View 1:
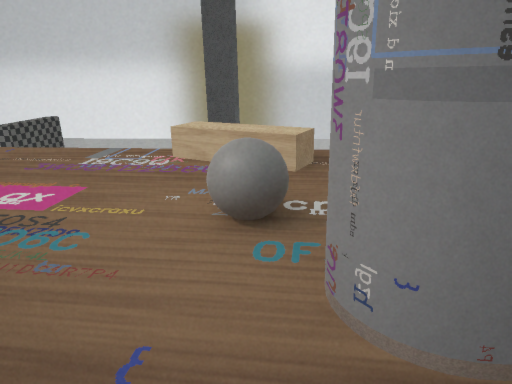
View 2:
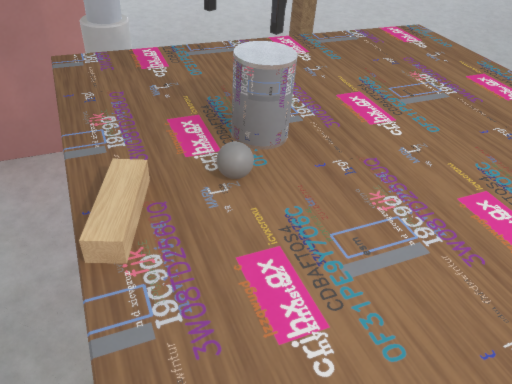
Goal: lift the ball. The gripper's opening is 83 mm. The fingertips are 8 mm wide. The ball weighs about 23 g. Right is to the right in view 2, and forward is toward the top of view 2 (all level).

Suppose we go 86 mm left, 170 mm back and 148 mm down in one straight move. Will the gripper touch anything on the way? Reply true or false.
true
